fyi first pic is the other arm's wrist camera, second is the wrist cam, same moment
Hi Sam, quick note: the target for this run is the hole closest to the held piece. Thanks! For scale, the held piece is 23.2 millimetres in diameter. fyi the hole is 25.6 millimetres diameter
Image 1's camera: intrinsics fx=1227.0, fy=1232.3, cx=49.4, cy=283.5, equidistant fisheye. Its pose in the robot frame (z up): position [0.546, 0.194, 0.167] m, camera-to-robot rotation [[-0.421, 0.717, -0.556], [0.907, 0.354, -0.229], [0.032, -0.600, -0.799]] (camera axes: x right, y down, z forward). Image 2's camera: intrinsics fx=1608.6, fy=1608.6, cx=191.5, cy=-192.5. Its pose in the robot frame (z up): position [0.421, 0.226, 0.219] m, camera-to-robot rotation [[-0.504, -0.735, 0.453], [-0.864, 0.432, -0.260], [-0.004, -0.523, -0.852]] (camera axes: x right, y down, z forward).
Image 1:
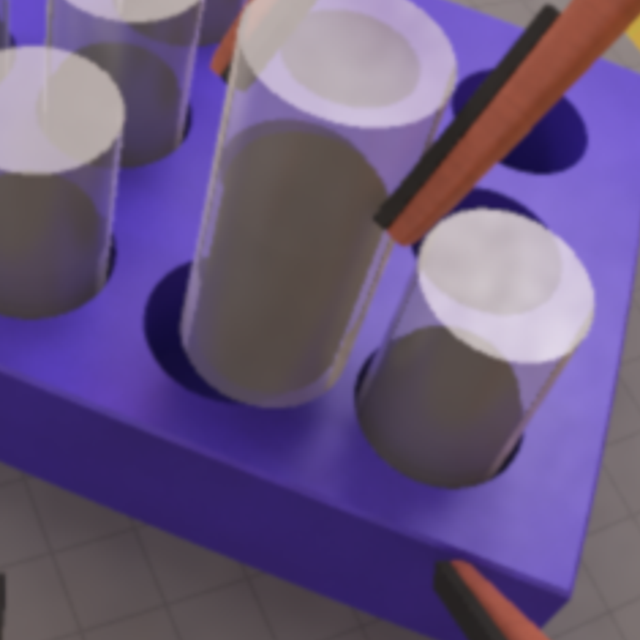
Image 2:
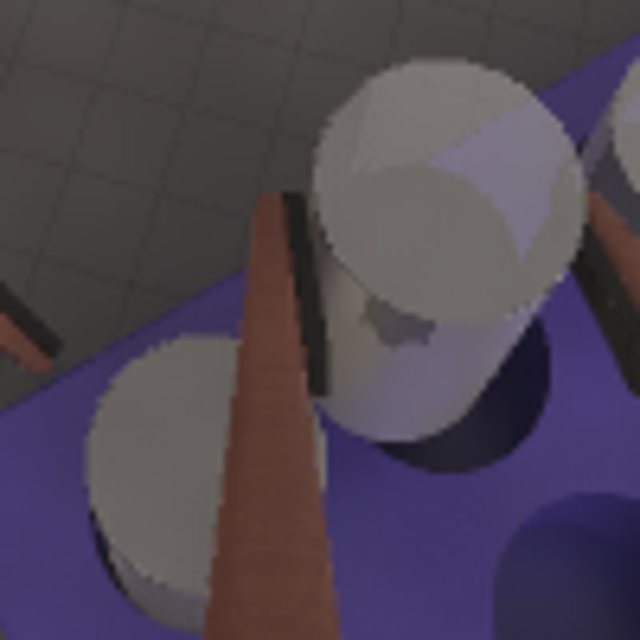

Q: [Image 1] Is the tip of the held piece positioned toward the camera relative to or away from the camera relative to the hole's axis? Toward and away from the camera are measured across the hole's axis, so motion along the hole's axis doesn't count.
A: Toward
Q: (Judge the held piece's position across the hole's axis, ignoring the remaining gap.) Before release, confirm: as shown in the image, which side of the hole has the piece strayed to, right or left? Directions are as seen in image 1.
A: Right
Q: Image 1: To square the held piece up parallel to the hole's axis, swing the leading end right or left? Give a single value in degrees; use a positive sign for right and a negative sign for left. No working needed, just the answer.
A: 0
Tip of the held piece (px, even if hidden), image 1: (264, 338)
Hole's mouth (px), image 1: (232, 326)
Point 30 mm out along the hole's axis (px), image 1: (268, 185)
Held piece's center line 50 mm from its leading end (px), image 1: (344, 65)
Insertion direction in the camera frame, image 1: [-0.03, 0.60, 0.80]
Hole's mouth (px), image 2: (440, 356)
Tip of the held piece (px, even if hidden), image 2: (388, 335)
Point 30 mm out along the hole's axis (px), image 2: (478, 286)
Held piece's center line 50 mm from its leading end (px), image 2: (445, 195)
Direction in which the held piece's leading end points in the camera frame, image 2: [0.00, 0.52, 0.85]
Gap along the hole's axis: 5.9 mm
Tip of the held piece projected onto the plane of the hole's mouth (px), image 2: (383, 348)
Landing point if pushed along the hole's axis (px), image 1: (257, 362)
